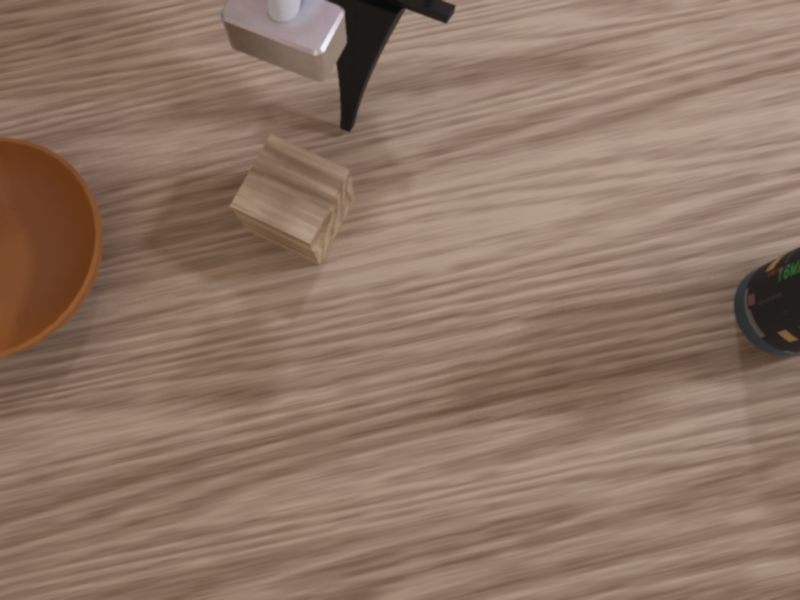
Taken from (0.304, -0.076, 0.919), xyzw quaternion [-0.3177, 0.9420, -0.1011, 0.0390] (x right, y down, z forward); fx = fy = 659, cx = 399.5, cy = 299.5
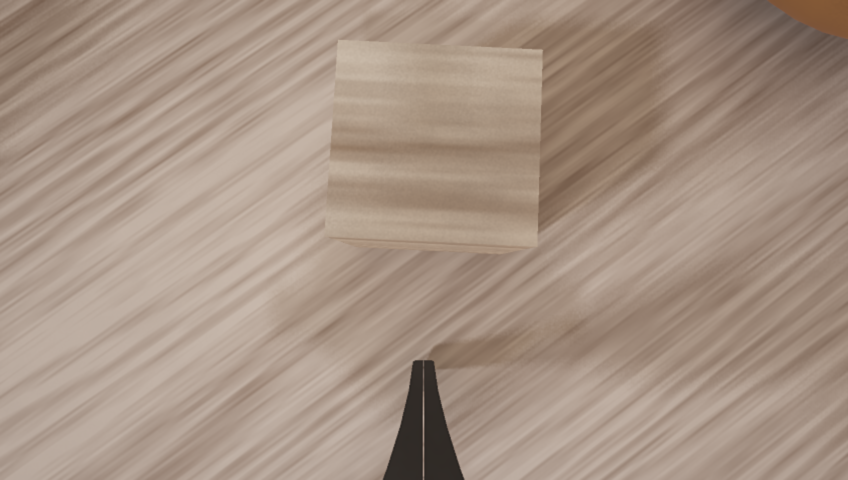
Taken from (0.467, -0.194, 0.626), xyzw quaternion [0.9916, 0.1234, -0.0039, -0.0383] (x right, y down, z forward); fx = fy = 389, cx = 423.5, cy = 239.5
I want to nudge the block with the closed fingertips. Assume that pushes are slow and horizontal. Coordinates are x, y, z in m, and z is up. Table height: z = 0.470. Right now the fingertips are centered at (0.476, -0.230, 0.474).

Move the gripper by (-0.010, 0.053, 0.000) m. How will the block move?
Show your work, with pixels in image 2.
The push goes from (423, 366) to (431, 226).
In image 2, it goes mostly up.
The center of mass is at (433, 165). Projected to the push's height, it's at (431, 180).
The push's line passes through the center of mass.
Pushing up, through the center of mass, slides it with almost no turn.
Answer: It slides along with almost no turn.

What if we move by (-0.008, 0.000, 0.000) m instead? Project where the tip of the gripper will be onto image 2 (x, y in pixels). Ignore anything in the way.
(402, 361)

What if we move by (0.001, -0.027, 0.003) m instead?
(409, 443)

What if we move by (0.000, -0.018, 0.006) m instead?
(411, 420)

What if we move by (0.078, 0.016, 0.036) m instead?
(698, 411)

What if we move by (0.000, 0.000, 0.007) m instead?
(423, 371)
